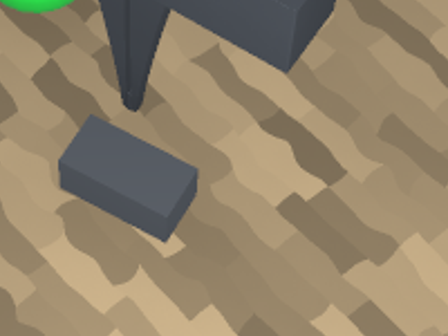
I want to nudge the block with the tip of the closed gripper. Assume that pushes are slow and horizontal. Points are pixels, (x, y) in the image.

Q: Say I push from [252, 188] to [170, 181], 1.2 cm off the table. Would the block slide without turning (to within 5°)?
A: Yes.

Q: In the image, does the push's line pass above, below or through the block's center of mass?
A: Through it

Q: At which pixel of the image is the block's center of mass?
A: [128, 178]

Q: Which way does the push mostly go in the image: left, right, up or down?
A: left
